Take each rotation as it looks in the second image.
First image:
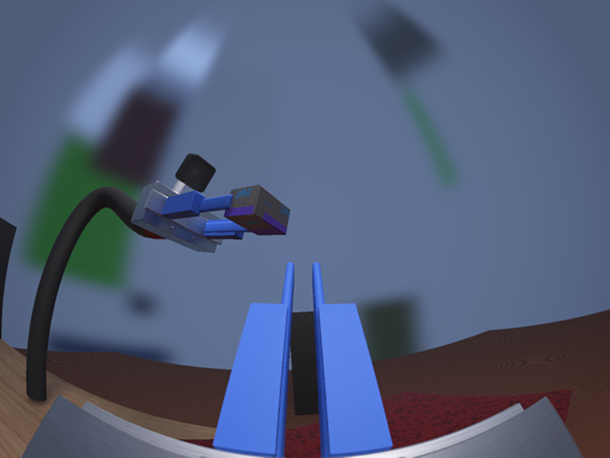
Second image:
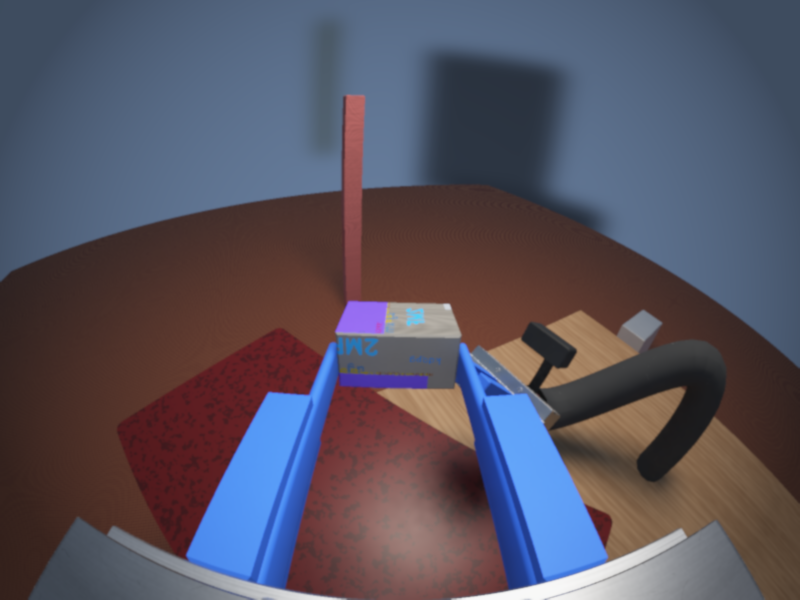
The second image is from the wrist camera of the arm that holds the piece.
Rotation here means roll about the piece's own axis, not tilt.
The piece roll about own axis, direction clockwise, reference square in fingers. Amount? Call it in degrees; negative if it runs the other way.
+1.0
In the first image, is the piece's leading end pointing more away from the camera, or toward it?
Toward
